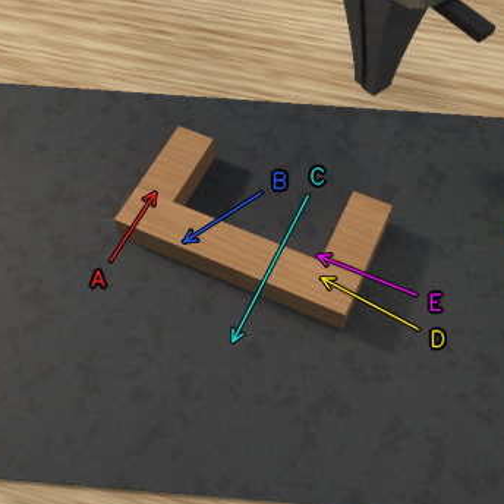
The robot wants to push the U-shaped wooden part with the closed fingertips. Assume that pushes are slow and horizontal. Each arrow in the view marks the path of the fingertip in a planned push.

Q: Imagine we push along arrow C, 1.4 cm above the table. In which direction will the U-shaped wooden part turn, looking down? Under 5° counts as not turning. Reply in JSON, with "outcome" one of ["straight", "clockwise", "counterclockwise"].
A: {"outcome": "clockwise"}
